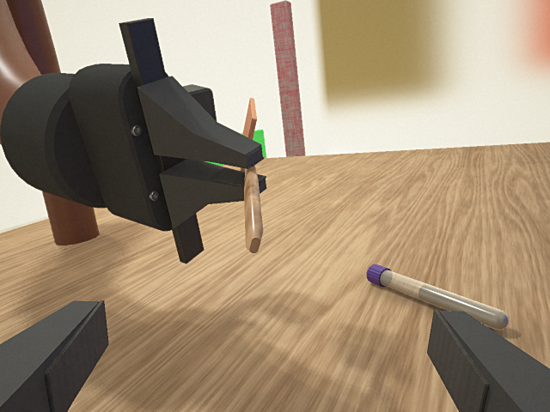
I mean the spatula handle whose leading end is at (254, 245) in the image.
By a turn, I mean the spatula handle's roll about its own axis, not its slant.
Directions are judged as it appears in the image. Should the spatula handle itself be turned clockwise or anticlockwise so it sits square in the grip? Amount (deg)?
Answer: anticlockwise, 18.4°
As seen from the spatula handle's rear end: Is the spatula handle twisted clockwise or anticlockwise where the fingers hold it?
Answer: anticlockwise
